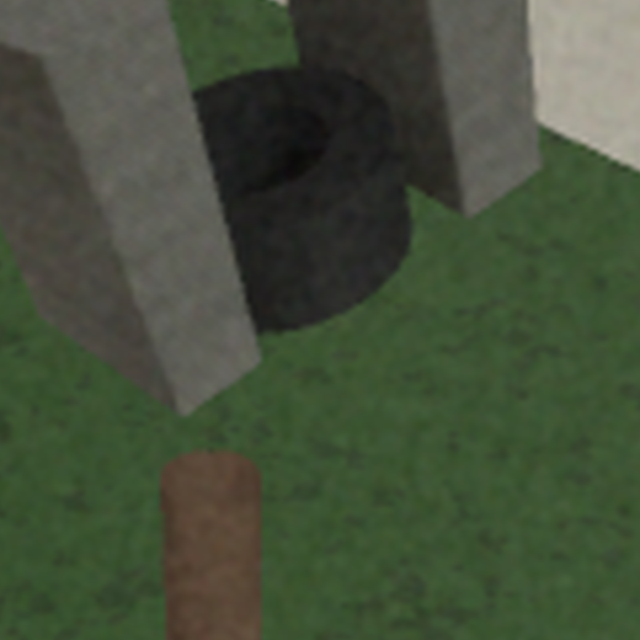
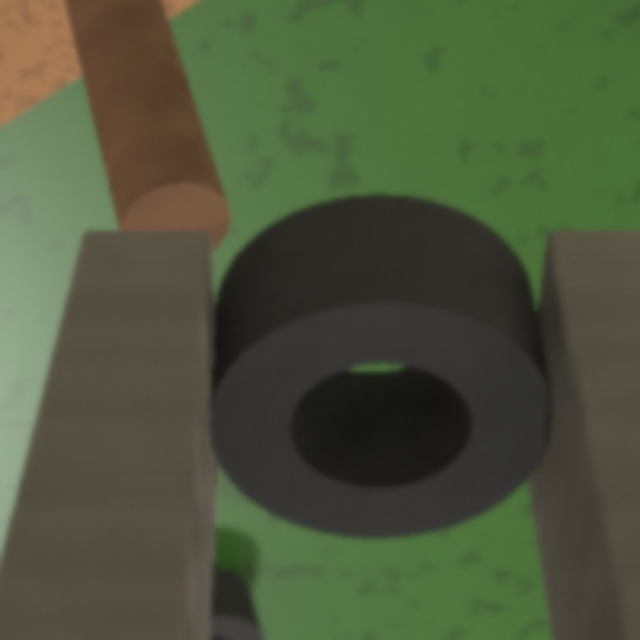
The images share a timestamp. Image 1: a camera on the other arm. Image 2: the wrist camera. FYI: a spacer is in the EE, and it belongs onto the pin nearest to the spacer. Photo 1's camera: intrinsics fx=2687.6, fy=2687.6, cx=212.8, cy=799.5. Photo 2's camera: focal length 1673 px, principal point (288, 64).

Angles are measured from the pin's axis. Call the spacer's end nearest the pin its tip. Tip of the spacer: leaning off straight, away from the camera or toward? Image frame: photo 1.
Away
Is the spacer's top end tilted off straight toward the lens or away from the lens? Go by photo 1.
Toward the lens, 8 degrees.
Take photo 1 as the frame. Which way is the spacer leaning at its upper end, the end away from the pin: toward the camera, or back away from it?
Toward the camera
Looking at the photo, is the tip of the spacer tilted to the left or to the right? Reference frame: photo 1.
To the right.
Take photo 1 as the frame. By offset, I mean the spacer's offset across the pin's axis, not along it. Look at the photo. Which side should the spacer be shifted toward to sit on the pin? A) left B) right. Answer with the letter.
A
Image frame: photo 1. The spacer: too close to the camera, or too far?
Too far
